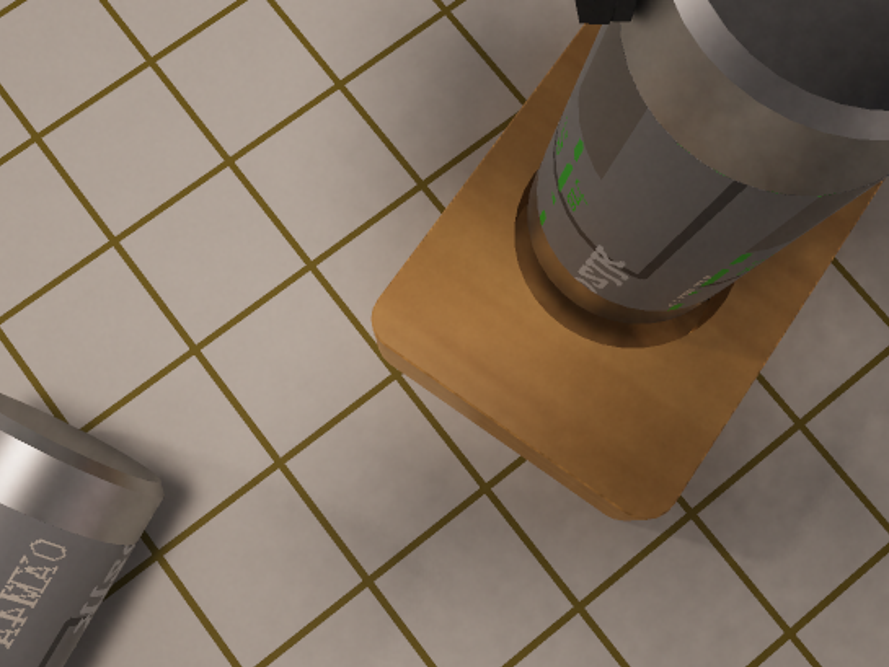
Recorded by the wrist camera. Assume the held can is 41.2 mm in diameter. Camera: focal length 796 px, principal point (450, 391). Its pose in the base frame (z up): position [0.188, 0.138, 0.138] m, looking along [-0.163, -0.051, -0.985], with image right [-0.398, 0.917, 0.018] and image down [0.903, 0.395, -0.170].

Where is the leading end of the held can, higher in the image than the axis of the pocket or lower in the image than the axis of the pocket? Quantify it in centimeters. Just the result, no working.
Higher, 0.22 cm
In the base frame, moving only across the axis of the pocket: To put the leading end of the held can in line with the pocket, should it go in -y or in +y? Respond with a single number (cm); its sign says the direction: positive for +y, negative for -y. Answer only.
+0.07
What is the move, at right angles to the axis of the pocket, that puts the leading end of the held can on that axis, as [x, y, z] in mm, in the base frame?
[2.1, 0.7, 0.0]
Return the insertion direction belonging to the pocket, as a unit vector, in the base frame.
[0.00, 0.00, -1.00]
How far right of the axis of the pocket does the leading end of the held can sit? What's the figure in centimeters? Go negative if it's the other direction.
+0.01
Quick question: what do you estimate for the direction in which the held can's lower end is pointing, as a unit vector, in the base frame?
[0.02, -0.06, -1.00]
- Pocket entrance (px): (628, 236)
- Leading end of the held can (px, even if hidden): (630, 223)
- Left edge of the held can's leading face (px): (535, 220)
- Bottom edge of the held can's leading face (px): (633, 316)
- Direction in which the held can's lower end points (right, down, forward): [-0.08, 0.16, 0.98]
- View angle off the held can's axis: 27 degrees
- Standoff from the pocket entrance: 0.14 cm
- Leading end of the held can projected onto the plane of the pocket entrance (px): (628, 226)
